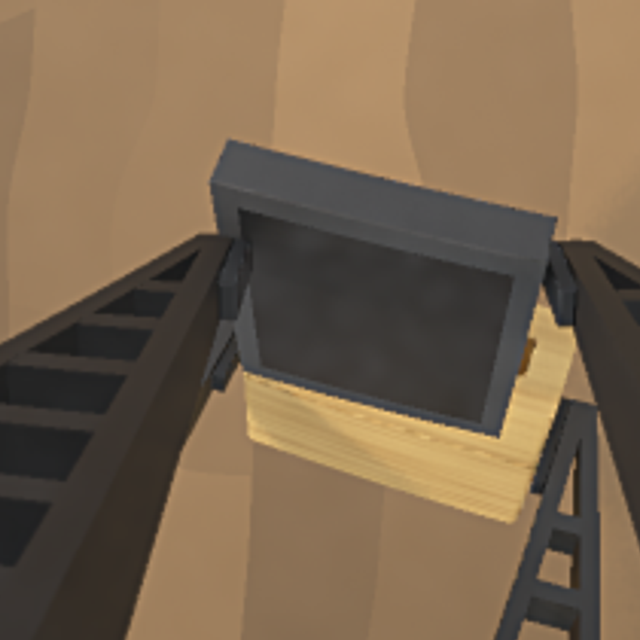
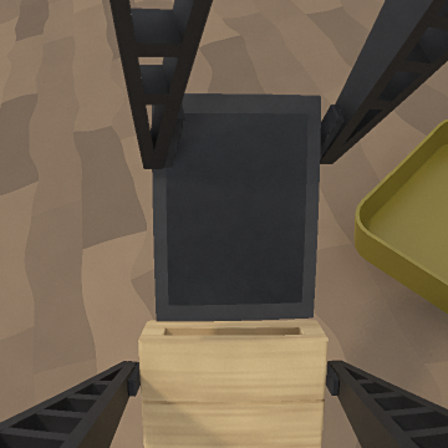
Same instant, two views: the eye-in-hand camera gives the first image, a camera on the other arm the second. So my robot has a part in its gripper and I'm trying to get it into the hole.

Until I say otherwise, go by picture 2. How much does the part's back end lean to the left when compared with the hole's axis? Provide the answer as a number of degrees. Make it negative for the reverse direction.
0
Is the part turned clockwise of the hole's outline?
No.
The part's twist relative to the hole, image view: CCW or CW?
CCW
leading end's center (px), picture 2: (234, 316)
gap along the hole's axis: 11.5 mm
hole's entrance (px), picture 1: (412, 322)
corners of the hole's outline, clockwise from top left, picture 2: (165, 327), (299, 326), (303, 334), (163, 334)
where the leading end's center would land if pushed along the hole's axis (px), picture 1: (372, 419)
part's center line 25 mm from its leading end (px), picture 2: (235, 230)
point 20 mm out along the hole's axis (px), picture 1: (420, 262)
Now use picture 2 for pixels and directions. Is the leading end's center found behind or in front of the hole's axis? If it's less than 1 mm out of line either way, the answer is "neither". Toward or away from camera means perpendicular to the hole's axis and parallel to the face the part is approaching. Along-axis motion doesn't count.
in front
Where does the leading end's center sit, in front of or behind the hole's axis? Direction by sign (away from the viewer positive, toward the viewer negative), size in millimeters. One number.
-21.6
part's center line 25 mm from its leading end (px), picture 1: (377, 325)
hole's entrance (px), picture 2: (233, 331)
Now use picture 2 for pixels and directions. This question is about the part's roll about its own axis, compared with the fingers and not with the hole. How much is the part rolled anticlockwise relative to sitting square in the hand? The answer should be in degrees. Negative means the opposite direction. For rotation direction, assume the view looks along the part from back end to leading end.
-15
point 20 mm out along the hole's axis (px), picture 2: (233, 272)
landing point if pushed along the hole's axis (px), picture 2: (234, 354)
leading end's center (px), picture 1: (375, 388)
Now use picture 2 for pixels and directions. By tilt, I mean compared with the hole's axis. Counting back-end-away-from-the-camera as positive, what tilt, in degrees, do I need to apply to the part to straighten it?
6 degrees
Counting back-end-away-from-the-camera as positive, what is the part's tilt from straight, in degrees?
-6 degrees
